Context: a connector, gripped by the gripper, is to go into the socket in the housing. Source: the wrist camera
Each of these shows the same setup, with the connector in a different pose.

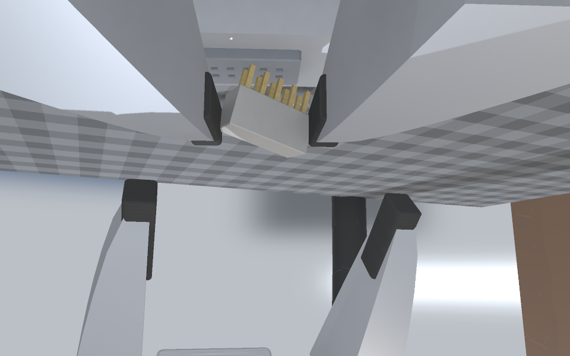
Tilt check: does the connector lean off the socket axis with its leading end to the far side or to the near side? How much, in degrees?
0°

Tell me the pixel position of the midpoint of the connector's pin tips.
[277, 81]

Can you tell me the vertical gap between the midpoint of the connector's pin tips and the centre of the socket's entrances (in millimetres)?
2.8 mm

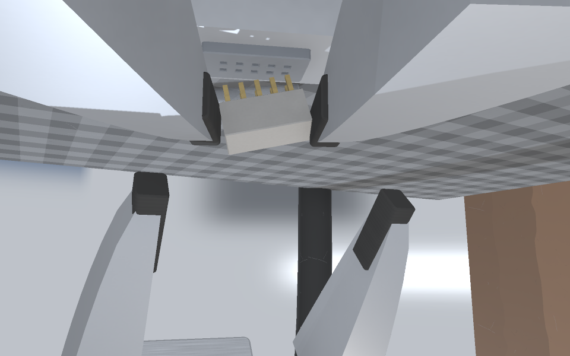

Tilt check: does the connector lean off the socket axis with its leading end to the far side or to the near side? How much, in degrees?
far side, 19°

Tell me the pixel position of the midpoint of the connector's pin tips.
[256, 86]

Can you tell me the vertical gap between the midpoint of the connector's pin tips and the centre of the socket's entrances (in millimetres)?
4.9 mm

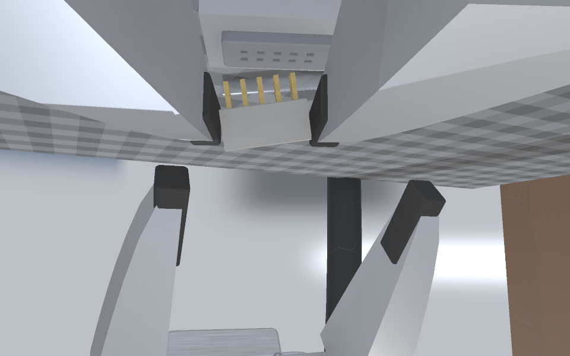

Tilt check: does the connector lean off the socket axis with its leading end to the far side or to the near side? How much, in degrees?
near side, 14°

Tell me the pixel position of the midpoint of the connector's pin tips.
[259, 78]

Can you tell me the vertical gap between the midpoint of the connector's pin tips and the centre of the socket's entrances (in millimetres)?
7.4 mm

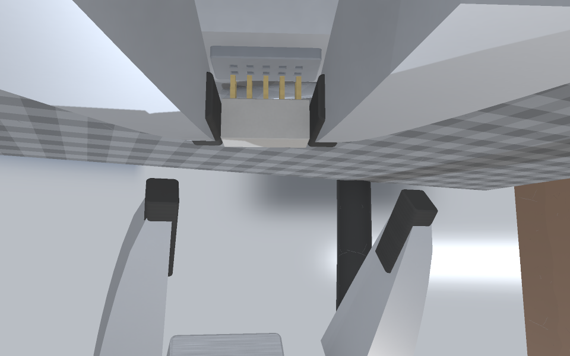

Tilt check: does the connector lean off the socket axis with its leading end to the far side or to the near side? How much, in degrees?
0°

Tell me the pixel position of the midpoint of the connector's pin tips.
[265, 79]

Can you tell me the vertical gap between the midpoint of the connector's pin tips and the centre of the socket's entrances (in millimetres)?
3.0 mm

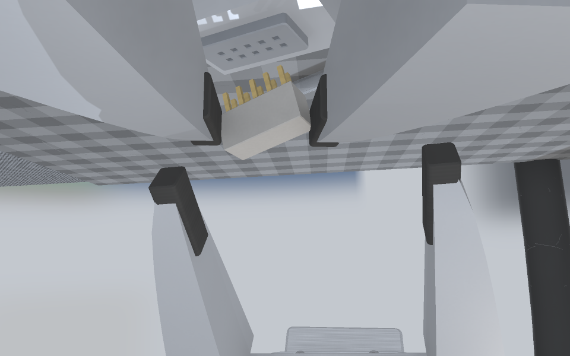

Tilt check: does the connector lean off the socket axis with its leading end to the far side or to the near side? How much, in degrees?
far side, 11°

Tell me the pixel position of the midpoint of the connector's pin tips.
[255, 84]

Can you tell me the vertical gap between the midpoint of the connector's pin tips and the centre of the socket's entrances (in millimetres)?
11.2 mm

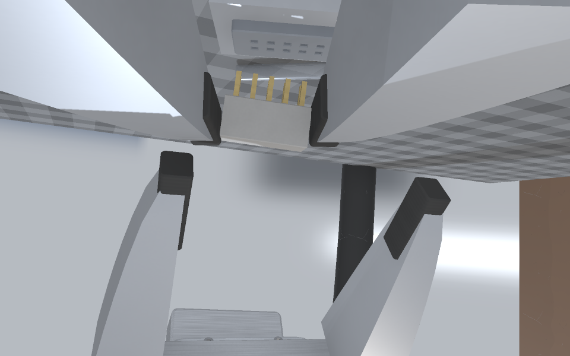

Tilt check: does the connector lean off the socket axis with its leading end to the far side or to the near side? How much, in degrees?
near side, 3°

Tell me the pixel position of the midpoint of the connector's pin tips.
[271, 79]

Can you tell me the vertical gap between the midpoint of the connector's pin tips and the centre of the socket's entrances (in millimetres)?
9.7 mm

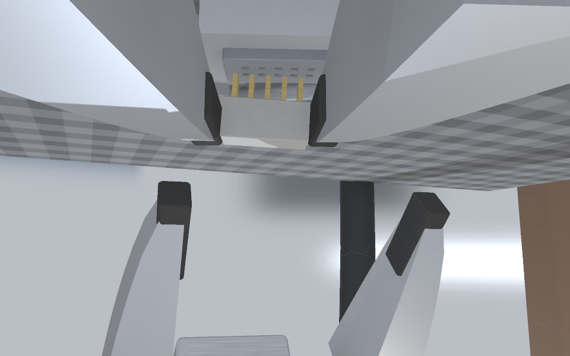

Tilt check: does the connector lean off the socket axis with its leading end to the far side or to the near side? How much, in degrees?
0°

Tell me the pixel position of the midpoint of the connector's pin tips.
[268, 79]

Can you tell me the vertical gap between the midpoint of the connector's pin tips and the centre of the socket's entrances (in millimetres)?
2.1 mm
